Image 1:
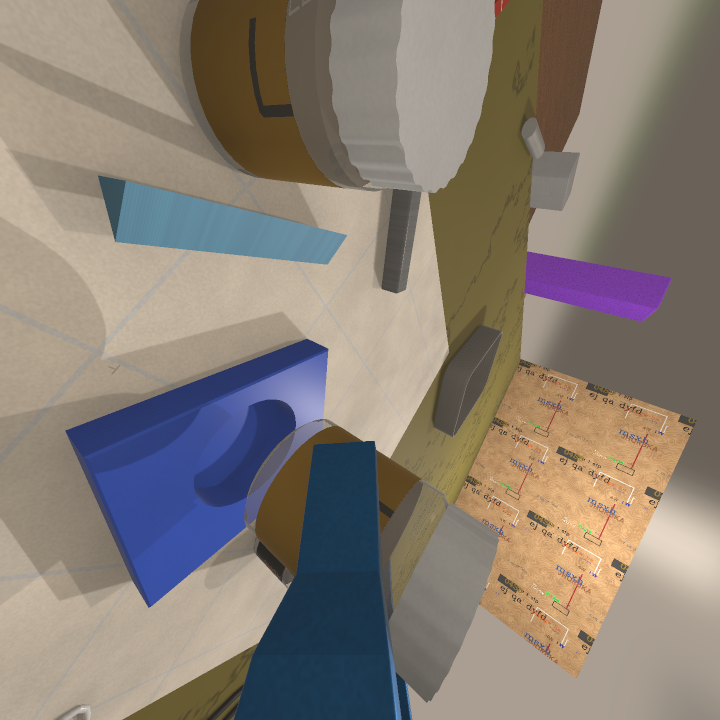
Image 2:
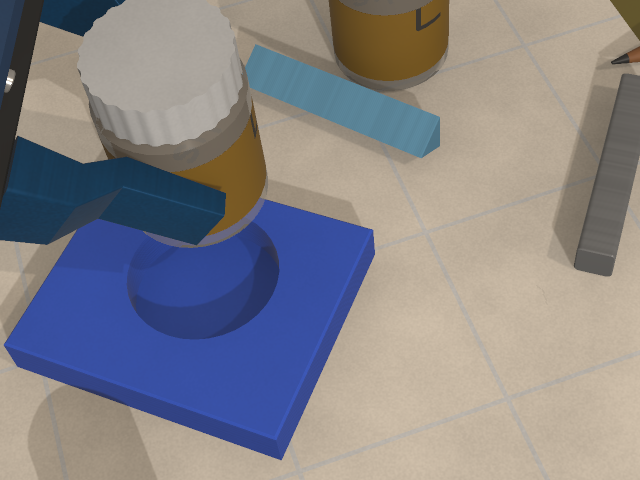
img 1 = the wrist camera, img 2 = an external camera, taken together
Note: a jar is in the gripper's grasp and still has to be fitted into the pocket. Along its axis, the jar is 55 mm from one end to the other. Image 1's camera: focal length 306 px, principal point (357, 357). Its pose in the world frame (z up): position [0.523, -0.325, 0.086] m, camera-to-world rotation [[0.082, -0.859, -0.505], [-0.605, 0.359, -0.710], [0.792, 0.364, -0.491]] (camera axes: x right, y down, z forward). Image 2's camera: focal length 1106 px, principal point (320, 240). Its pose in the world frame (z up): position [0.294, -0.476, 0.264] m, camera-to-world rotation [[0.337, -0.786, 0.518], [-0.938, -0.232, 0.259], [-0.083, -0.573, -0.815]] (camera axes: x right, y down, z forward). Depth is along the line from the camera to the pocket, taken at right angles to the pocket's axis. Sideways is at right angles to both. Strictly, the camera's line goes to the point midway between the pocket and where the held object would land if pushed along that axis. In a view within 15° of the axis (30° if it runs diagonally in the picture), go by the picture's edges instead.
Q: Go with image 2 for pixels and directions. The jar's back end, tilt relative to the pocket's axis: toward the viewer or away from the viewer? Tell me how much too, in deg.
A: toward, 2.5 deg
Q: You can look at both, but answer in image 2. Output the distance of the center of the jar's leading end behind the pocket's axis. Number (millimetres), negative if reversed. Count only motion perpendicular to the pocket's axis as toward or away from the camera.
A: 9.1
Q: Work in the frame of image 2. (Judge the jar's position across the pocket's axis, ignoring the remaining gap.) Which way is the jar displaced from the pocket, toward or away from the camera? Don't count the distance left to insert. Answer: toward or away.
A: away
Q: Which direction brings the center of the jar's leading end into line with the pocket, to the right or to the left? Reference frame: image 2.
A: left
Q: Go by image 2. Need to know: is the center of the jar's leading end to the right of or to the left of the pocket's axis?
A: right
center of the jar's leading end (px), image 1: (292, 470)
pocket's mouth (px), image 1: (252, 452)
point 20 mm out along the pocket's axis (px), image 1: (289, 483)
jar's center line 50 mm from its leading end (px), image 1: (443, 590)
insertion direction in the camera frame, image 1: [-0.79, -0.36, 0.49]
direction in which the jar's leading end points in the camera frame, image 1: [-0.80, -0.39, 0.46]
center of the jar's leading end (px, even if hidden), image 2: (198, 191)
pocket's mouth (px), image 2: (202, 272)
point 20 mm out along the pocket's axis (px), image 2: (189, 230)
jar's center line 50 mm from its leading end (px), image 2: (160, 65)
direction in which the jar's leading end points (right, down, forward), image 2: [0.08, 0.54, 0.84]
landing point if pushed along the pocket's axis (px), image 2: (212, 242)
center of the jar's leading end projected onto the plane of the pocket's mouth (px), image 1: (246, 433)
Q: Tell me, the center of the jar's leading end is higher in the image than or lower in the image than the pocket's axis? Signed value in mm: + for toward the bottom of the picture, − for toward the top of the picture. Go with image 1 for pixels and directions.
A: -3.5
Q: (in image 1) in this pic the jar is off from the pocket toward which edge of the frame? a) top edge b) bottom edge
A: a
